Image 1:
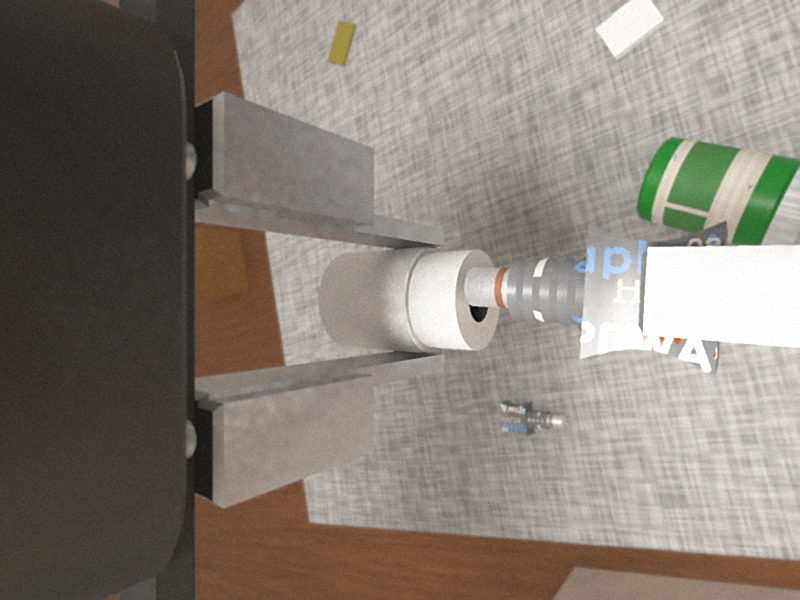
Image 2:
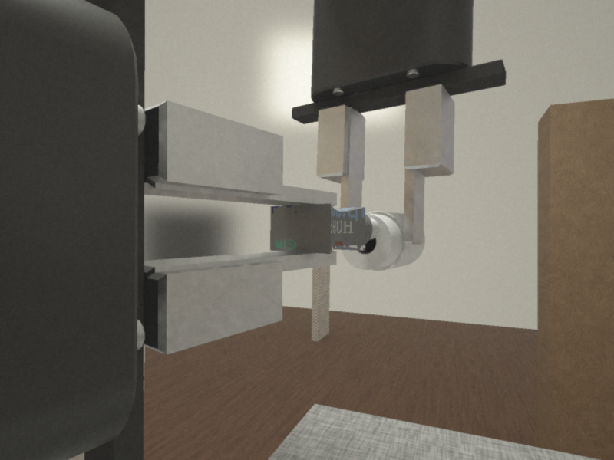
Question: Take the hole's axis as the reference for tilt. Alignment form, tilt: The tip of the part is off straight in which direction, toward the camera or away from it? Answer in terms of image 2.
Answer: The tip is off straight by 4° toward the camera.

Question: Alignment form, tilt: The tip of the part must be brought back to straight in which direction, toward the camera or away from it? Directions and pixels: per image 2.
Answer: The tip must be brought back 4° away from the camera.

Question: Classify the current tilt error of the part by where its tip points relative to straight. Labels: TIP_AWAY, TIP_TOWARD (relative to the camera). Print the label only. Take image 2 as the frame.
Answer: TIP_TOWARD

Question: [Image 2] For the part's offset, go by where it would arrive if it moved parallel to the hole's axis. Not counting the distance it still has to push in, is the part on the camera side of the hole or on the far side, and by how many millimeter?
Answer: On the camera side, 3.2 mm.

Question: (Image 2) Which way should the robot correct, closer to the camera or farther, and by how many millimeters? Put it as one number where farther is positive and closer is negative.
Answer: +3.2 mm

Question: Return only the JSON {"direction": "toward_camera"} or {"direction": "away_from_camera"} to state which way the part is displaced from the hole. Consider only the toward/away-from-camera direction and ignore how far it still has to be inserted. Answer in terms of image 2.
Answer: {"direction": "toward_camera"}

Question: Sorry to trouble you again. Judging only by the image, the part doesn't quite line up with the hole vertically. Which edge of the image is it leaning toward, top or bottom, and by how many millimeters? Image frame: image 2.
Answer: Top, 5.0 mm
